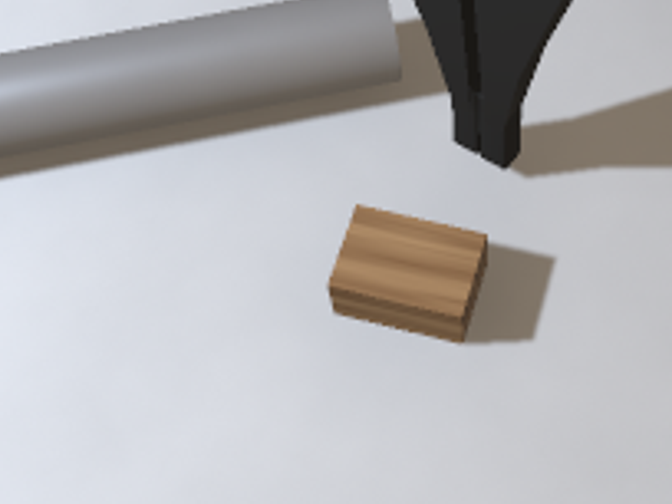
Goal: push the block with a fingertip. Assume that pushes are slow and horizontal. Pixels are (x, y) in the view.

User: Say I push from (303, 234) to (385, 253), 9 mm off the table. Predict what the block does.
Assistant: It slides, and turns clockwise by about 20° (seen from above).
